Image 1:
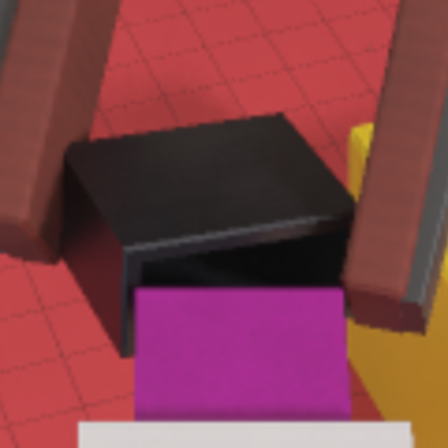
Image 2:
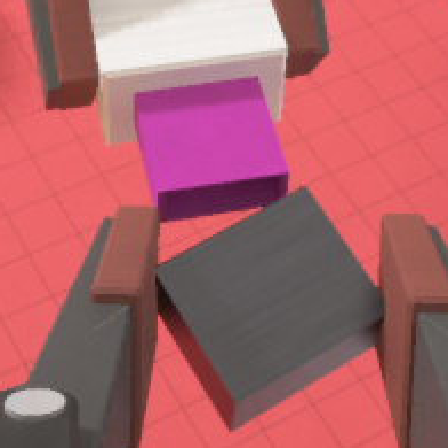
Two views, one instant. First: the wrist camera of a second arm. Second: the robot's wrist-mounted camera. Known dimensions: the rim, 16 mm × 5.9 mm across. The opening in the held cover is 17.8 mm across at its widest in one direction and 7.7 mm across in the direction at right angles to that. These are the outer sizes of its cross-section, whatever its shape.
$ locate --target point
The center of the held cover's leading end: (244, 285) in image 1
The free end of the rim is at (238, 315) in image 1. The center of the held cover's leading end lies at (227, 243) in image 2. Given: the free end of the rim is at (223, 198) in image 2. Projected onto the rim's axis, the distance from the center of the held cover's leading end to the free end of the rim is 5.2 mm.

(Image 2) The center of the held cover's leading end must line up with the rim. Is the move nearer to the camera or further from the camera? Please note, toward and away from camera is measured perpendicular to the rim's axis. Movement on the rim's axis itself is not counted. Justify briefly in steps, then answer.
Image 2: leading end at (227, 243), rim at (223, 198)
Image 1: leading end at (244, 285), rim at (238, 315)
Let g be the gap along the axis, d the offset away from image 2's camera, and s the offset to the right in image 2
s ≈ -0.9 mm
In image 2 it looks 5.3 mm out along the axis: 0.79 g + 0.62 d = 5.3
In image 1 it looks 2.4 mm out along the axis: 0.72 g - 0.67 d + 0.16 s = 2.4
Solving: g = 5.3 mm, d = 1.9 mm
=> Nearer

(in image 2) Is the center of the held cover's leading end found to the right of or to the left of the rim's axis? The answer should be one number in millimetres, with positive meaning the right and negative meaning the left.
-0.9

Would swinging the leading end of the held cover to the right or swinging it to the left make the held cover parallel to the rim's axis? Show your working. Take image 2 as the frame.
Leading end at (227, 243)
10 mm back along its center line: (272, 313)
If it were straight, that would be at (246, 313)
The difference has a component of 25.2 px to the right
At about 8.77 px/mm, that's 25.2 / 8.77 = 2.9 mm
Its tail end leans asin(2.9 / 10) = 17° that way, so its leading end points to the left
=> Right

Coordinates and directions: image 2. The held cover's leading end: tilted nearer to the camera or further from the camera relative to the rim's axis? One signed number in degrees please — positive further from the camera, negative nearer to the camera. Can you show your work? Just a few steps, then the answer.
If it were straight, the held cover would be seen about 54° from end-on
It's seen about 71° from end-on
Its tail end leans 71 - 54 = 17° further from the camera, so its leading end points nearer to the camera
=> -17
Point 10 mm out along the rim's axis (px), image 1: (236, 227)
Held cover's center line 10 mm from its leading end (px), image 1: (201, 226)
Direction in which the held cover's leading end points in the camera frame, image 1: [0.34, 0.48, -0.81]
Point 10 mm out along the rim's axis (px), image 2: (241, 264)
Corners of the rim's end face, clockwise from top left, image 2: (157, 192), (289, 172), (286, 203), (157, 223)
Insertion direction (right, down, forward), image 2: [-0.23, -0.69, 0.69]
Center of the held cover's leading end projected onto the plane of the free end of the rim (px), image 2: (218, 209)
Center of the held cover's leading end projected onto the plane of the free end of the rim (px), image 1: (245, 332)

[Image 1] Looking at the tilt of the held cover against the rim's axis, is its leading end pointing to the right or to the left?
Right

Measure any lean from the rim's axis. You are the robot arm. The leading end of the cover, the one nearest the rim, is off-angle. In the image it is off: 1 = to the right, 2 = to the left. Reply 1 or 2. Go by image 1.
1
